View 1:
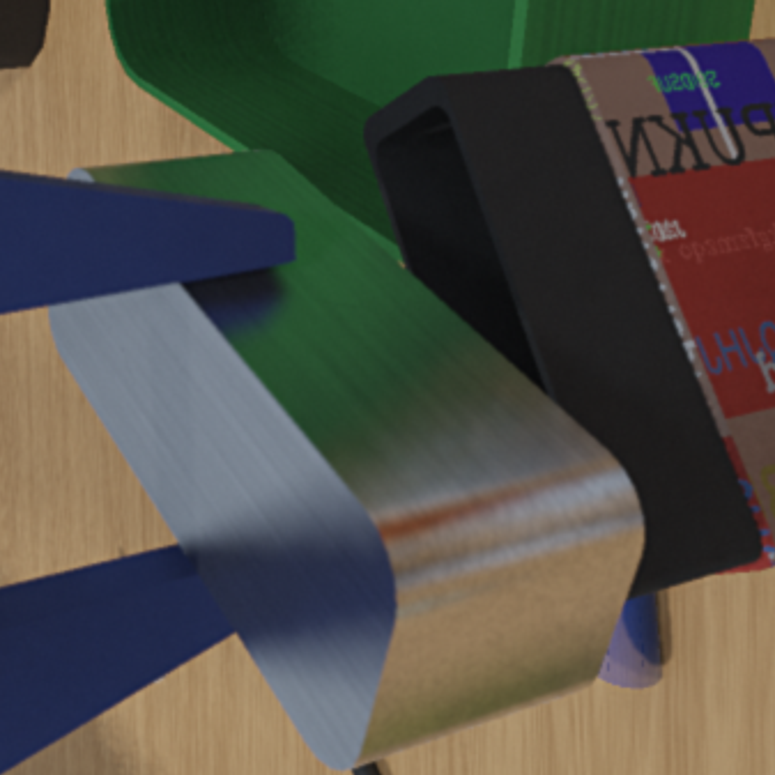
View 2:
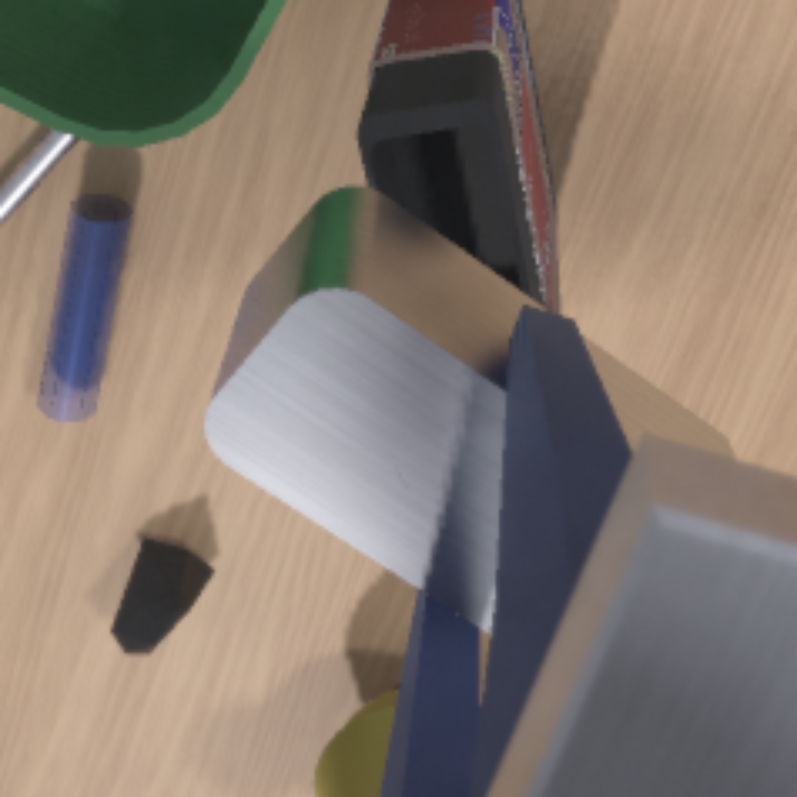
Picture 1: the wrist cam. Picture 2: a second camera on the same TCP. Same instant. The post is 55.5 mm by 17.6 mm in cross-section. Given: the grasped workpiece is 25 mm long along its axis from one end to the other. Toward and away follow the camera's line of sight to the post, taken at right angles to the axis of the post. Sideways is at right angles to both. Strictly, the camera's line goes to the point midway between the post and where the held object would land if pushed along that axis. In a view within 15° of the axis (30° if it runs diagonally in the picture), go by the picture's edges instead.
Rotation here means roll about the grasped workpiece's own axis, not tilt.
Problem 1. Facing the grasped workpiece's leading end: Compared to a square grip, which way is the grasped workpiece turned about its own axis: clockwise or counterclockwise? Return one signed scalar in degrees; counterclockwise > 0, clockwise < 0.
20
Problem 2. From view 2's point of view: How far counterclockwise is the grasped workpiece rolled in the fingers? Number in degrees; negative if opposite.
-20
